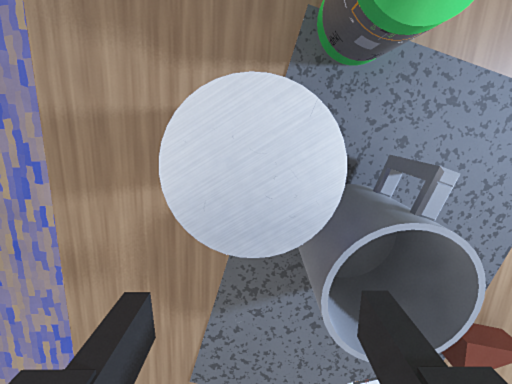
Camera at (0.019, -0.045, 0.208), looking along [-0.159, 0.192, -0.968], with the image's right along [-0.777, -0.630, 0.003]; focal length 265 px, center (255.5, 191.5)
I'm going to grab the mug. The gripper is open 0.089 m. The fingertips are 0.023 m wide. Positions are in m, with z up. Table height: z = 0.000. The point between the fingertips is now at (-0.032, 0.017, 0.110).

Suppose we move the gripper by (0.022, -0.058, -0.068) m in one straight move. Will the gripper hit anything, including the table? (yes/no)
yes
